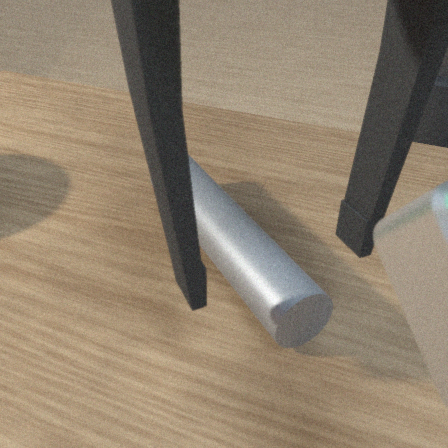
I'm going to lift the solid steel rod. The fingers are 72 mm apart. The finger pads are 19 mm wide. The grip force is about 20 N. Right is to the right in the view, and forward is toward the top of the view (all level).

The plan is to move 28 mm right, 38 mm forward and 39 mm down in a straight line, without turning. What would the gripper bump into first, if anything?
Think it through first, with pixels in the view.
Path of the gripper's tip: (276, 267) to (318, 277)
Height above the table: 43 mm to 3 mm
After 43 mm, a finger hits the solid steel rod at (234, 282).
Answer: The solid steel rod
